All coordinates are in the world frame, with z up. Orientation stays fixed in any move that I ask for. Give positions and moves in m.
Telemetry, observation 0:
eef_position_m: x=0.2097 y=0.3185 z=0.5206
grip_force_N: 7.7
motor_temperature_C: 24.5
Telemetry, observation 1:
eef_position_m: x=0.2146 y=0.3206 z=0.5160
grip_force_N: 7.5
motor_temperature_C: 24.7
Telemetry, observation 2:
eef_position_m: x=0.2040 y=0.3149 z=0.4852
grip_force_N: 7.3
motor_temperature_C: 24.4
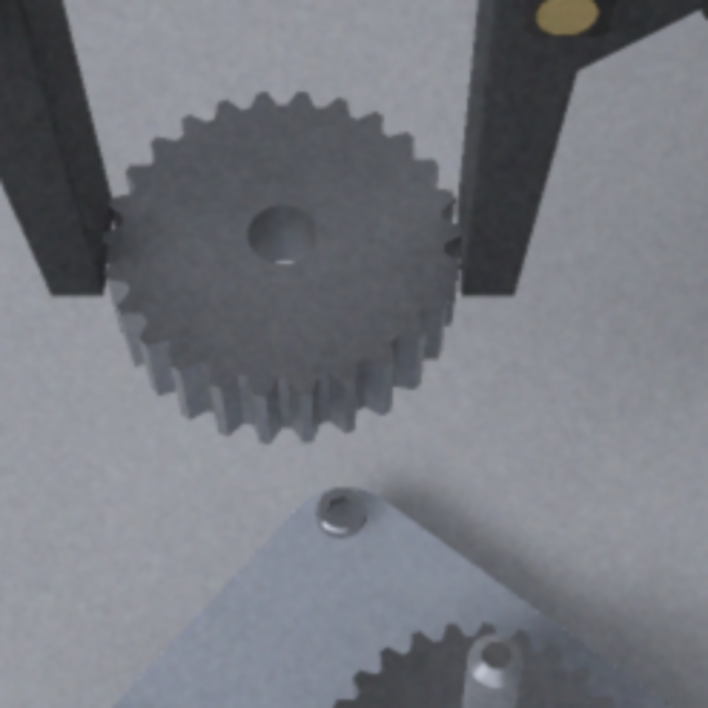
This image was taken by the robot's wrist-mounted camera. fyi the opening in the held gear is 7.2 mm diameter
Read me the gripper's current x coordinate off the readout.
0.2040
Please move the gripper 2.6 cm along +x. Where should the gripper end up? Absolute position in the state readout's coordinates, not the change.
x=0.2300 y=0.3149 z=0.4852
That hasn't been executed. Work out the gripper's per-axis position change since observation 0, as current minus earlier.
x=-0.0057 y=-0.0036 z=-0.0354
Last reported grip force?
7.3 N
